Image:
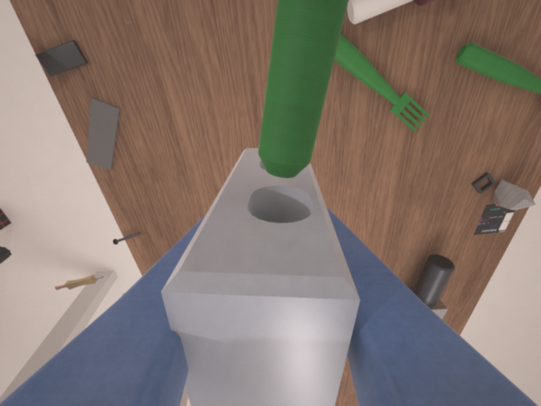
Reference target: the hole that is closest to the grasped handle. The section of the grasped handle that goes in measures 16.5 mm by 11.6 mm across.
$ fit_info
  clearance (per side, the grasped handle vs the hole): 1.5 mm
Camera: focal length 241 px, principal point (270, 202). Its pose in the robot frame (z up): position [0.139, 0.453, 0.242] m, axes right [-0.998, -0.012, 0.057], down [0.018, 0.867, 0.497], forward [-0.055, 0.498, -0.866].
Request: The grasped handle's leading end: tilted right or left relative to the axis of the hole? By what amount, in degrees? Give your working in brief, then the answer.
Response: Leading end at (281, 170)
30 mm back along its center line: (310, 10)
If it were straight, that would be at (286, 9)
The difference has a component of 24.0 px right
At about 5.63 px/mm, that's 24.0 / 5.63 = 4.3 mm
Its back end leans asin(4.3 / 30) = 8° that way, so its leading end points left
Final answer: Left, 8°
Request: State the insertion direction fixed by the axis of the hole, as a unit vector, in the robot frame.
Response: [0.00, 1.00, 0.06]
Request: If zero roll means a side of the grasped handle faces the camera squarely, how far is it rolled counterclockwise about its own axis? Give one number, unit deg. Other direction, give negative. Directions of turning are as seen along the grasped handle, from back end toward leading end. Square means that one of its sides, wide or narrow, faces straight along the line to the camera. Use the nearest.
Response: 3
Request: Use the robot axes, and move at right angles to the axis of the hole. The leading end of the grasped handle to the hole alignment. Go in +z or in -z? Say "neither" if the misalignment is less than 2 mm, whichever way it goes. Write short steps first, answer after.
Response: Move right ≈ 0.0 mm, along [-0.99, -0.01, 0.11]
Move away from the camera ≈ -3.3 mm, along [-0.11, 0.06, -0.99]
z: 0.0 × 0.11 + -3.3 × -0.99 = 3.3 mm
Final answer: +z
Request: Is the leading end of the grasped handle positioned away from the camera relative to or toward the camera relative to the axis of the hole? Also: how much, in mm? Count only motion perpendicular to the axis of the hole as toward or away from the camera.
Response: Away, 3.3 mm
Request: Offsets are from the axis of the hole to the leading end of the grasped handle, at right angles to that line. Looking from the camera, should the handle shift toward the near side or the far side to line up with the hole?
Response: Near side
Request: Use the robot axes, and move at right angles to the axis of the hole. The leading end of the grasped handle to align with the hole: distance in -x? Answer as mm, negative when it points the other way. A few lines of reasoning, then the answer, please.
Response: Move right ≈ 0.0 mm, along [-0.99, -0.01, 0.11]
Move away from the camera ≈ -3.3 mm, along [-0.11, 0.06, -0.99]
x: 0.0 × -0.99 + -3.3 × -0.11 = 0.4 mm
Final answer: -0.4
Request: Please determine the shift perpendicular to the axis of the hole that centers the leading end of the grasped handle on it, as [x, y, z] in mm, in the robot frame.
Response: [0.3, -0.2, 3.3]
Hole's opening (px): (280, 201)
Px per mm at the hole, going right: 4.3
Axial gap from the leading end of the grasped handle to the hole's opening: 6.6 mm
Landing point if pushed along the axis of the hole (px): (280, 195)
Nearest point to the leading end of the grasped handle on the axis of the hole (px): (281, 174)
